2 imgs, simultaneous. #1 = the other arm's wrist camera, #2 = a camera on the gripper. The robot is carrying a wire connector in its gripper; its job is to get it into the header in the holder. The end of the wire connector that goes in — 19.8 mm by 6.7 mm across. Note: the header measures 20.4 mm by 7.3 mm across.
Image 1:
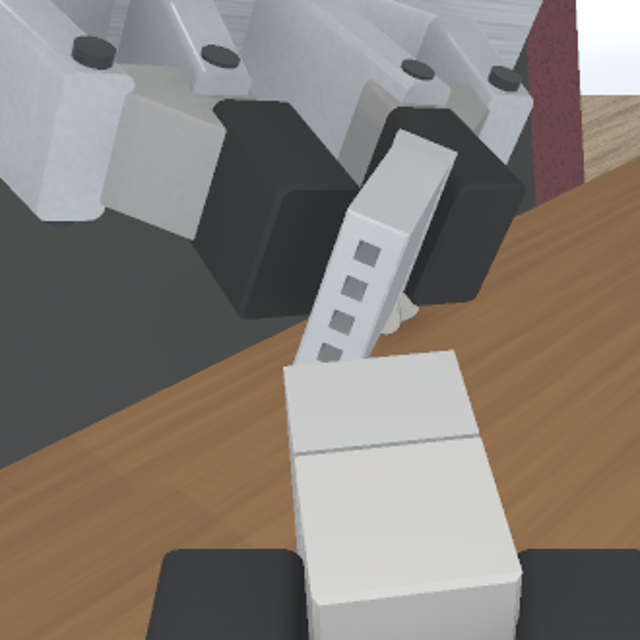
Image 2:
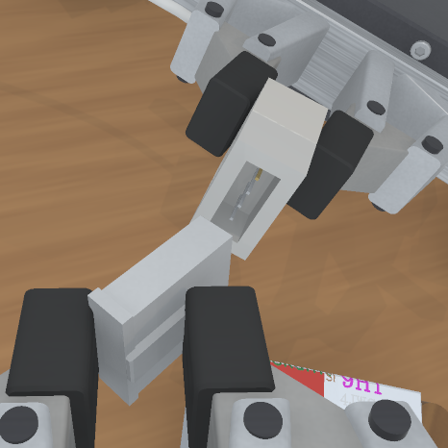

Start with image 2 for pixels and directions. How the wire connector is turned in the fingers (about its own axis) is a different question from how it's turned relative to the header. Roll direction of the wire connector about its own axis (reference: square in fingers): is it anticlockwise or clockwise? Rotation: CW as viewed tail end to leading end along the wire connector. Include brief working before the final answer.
Across its leading end, its midline runs from [199, 255] to [229, 276]
Square in the fingers, that would run from [199, 255] to [229, 277]
So it's rolled about 2° anticlockwise
Answer: Anticlockwise
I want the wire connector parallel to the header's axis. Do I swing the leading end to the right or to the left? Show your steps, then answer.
Leading end at [214, 266]
20 mm back along its center line: [129, 337]
If it were straight, that would be at [173, 359]
The difference has a component of 50.5 px to the left
At about 6.72 px/mm, that's 50.5 / 6.72 = 7.5 mm
Its tail end leans asin(7.5 / 20) = 22° that way, so its leading end points to the right
Answer: Left
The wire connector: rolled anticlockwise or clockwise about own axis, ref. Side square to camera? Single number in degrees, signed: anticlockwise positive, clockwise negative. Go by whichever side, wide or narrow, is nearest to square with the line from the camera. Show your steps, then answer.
Across its leading end, its midline runs from [199, 255] to [229, 276]
Square to the camera, that would run from [201, 250] to [227, 281]
So it's rolled about 28° anticlockwise
Answer: 28
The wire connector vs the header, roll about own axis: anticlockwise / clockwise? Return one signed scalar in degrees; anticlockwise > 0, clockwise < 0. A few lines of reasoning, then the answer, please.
Across its leading end, its midline runs from [199, 255] to [229, 276]
Matched to the header, that would run from [200, 252] to [228, 280]
So it's rolled about 19° anticlockwise
Answer: 19
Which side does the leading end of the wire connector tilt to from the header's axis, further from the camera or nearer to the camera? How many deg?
Nearer, 7°
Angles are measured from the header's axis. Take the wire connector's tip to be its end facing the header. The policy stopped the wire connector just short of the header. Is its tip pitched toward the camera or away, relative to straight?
Its tip is pitched toward the camera.
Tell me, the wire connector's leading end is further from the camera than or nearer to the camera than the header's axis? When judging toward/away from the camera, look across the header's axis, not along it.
Nearer
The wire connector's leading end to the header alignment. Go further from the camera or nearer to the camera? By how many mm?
Further, 3.9 mm
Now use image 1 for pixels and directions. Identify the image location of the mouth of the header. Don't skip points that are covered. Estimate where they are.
[372, 478]
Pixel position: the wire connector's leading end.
[347, 305]
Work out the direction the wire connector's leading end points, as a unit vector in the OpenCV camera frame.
[-0.21, 0.44, -0.87]
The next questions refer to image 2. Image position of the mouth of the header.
[241, 204]
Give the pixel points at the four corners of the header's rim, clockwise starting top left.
[246, 160], [281, 179], [237, 243], [206, 226]
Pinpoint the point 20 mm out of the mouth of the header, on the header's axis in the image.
[211, 273]
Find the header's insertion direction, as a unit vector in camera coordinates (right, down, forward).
[0.37, -0.59, 0.72]
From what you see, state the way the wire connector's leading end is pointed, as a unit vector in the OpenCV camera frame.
[0.70, -0.48, 0.53]
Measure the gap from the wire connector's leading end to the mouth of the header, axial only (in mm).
21.6 mm
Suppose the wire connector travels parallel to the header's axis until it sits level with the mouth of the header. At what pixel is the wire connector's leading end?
[247, 190]
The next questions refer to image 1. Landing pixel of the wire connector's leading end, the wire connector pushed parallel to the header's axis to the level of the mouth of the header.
[376, 446]
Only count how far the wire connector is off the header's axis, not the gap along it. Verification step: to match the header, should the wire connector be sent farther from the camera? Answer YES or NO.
YES
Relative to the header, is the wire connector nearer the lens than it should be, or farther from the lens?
Nearer
